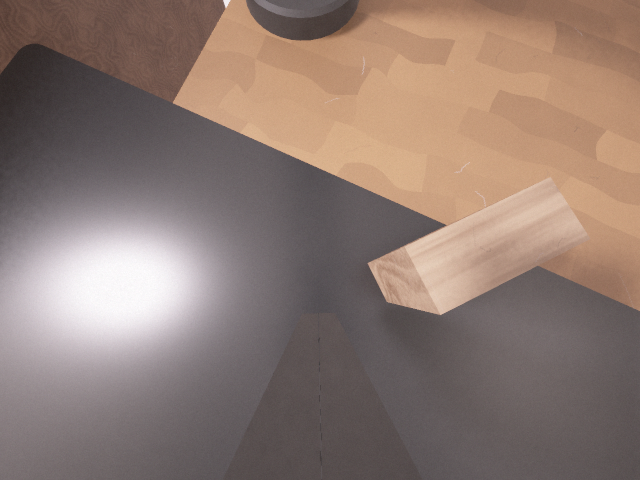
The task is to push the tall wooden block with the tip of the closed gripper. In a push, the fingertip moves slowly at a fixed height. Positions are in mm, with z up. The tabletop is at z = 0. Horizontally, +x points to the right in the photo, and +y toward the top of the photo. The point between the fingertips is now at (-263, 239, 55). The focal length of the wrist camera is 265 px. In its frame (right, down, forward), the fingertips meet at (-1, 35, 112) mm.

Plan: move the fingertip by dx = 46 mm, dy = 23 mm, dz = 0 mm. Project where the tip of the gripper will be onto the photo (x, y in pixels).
(424, 267)

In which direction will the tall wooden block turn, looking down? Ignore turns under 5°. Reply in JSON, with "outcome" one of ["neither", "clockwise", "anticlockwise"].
{"outcome": "neither"}
